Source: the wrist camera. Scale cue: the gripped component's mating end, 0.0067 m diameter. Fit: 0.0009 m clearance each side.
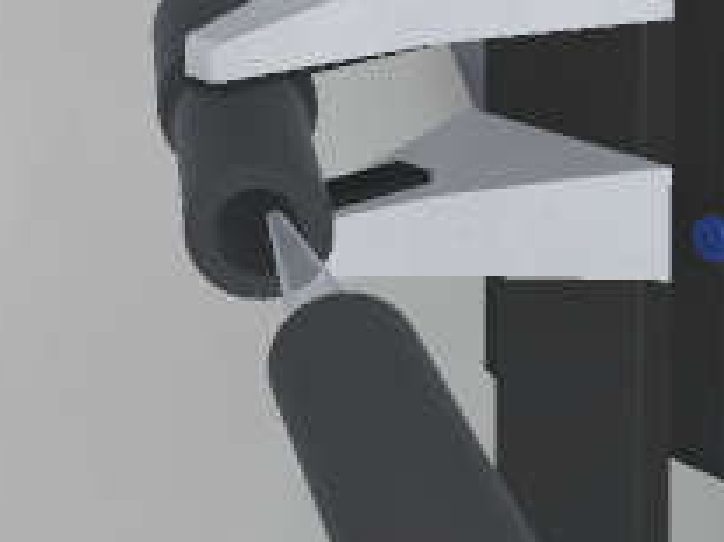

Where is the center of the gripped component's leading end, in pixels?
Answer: x=275, y=218
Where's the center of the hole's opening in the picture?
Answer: x=259, y=232
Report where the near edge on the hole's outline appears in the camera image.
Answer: x=251, y=189
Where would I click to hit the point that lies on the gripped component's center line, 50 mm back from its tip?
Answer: x=420, y=522
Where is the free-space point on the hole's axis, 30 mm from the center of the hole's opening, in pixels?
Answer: x=286, y=386
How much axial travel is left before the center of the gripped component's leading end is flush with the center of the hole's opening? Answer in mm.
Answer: 11.1 mm
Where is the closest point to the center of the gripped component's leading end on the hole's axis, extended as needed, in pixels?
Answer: x=268, y=283
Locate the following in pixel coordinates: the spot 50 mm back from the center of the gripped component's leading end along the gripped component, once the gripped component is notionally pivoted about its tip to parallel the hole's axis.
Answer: x=338, y=534
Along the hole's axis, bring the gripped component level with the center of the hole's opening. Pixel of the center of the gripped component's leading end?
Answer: x=266, y=170
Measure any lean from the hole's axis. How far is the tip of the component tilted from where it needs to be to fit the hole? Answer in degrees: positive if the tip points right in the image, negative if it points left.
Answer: -6°
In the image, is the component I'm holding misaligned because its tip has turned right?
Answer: No
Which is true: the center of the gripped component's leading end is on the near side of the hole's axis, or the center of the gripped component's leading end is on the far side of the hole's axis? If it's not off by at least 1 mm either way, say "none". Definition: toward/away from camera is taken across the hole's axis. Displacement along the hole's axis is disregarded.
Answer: Near side
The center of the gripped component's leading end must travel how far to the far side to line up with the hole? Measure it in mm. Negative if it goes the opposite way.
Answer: 5.7
